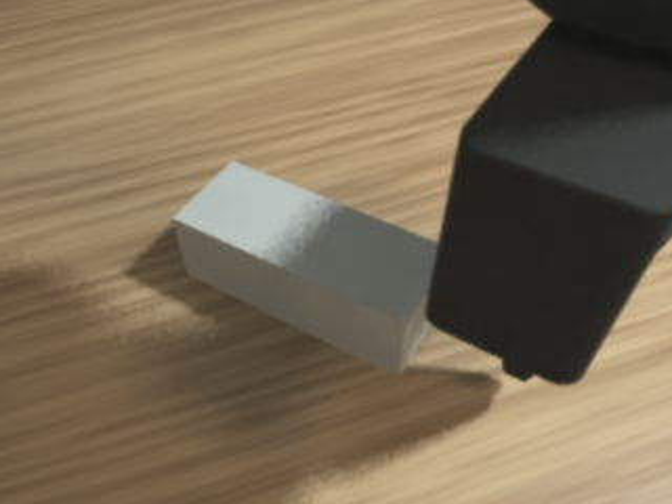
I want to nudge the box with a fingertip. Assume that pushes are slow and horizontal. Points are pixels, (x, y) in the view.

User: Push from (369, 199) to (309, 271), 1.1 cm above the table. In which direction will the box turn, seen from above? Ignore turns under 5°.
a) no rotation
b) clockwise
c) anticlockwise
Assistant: a
